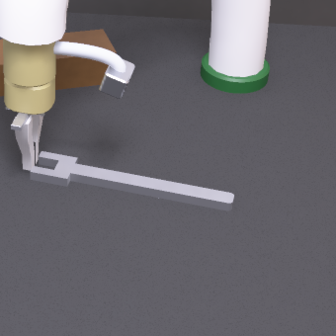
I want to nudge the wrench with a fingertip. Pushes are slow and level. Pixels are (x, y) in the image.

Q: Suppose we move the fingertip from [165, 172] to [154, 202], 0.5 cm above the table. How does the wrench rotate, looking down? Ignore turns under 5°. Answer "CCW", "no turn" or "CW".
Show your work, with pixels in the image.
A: In the image, it goes mostly down.
The center of mass is at [123, 181].
The push's line passes right of the center of mass.
Pushing down, right of the center of mass, turns it clockwise.
Answer: CW
